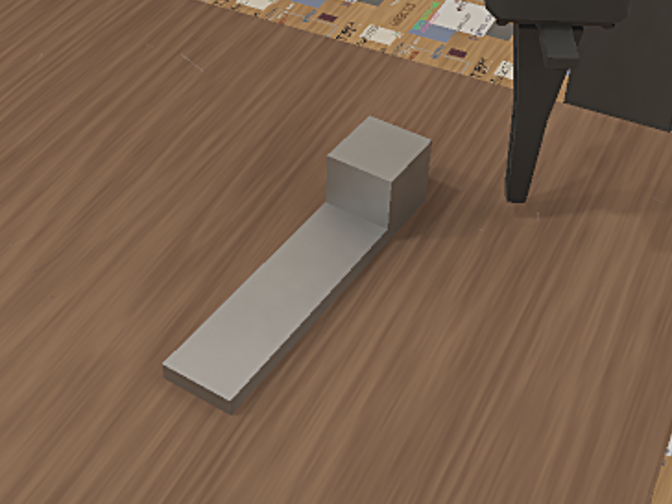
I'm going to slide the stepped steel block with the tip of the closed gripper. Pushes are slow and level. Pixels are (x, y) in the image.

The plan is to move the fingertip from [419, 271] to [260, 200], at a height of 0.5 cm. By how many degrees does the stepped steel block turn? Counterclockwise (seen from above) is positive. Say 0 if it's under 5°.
36
